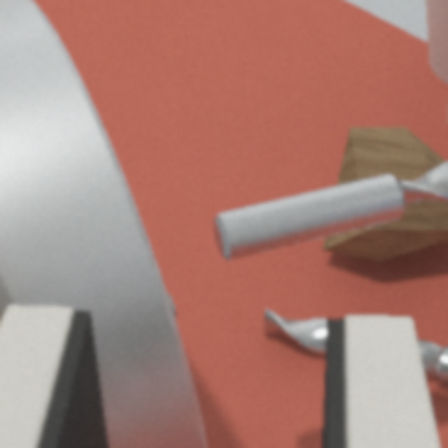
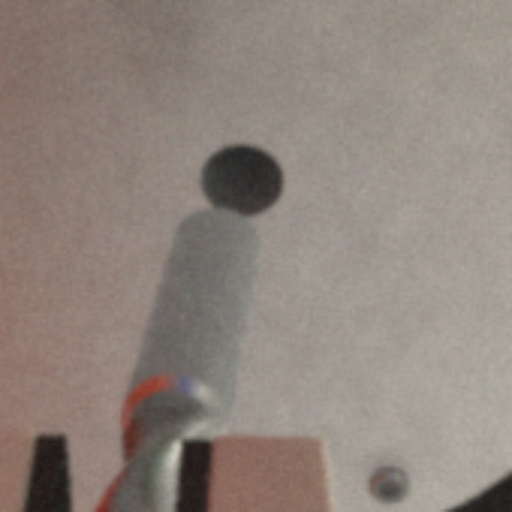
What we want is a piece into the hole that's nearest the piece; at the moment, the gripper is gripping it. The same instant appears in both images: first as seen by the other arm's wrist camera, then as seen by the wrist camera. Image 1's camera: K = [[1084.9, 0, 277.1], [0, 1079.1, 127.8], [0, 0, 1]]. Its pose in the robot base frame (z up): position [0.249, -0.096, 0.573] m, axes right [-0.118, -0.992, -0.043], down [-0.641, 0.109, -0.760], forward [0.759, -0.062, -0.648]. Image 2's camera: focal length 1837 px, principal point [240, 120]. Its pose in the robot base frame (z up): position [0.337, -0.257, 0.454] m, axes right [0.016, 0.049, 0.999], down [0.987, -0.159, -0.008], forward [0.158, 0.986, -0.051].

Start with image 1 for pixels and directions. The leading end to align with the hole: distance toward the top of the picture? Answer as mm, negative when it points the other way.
4

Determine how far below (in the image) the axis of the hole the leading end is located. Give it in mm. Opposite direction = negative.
4

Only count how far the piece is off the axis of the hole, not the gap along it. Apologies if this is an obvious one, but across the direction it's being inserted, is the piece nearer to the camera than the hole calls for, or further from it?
nearer

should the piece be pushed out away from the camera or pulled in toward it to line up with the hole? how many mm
pushed out away from the camera, 1 mm

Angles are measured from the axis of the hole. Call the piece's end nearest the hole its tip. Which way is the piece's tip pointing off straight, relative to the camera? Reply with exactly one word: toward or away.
away

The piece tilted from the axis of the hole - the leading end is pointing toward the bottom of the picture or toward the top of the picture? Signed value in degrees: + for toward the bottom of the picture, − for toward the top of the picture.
-7

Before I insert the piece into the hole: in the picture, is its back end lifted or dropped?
Dropped
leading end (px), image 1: [218, 238]
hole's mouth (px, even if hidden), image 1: [111, 255]
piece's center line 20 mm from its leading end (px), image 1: [331, 211]
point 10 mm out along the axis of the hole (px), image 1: [169, 234]
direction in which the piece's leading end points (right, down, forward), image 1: [-0.95, 0.20, -0.25]
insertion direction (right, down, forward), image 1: [-0.90, 0.32, -0.31]
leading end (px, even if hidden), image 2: [217, 244]
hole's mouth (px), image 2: [242, 181]
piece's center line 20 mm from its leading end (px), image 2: [192, 349]
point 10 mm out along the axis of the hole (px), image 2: [237, 234]
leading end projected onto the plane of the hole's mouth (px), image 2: [227, 150]
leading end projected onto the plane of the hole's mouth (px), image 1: [120, 275]
